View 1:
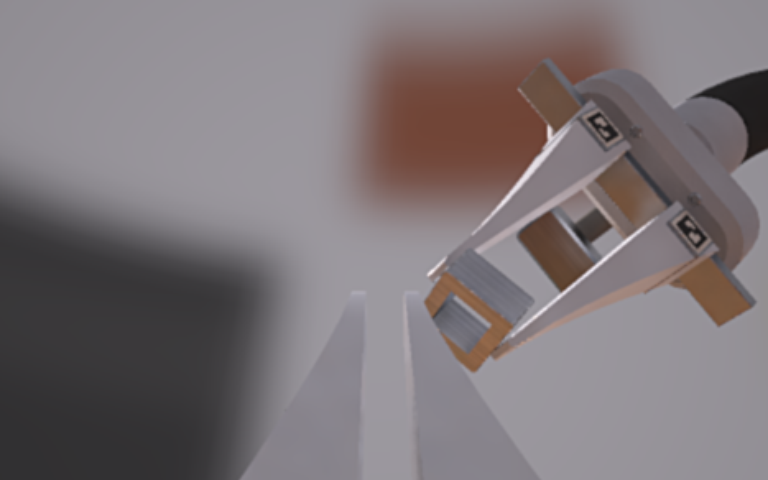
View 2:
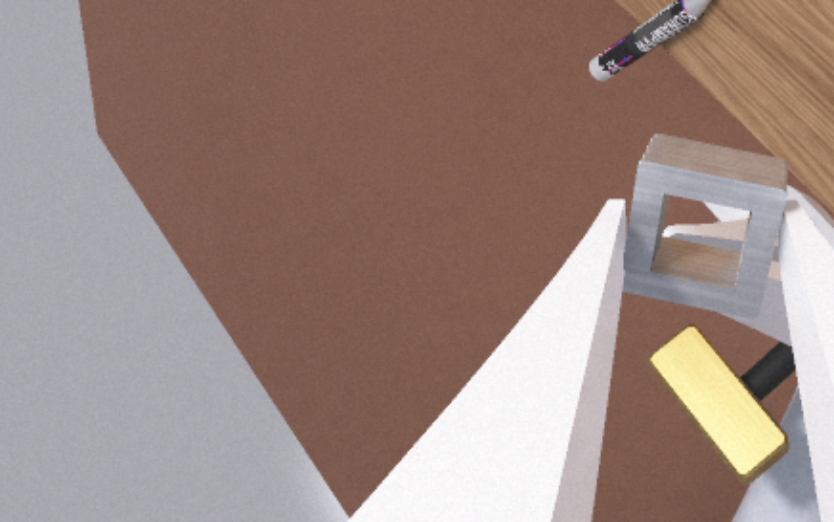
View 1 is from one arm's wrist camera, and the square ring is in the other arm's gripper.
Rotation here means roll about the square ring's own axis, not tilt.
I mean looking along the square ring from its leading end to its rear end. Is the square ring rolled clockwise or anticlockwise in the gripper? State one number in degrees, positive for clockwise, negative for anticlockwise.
-10
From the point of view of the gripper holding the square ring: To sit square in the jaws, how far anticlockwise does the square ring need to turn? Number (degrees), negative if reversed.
10
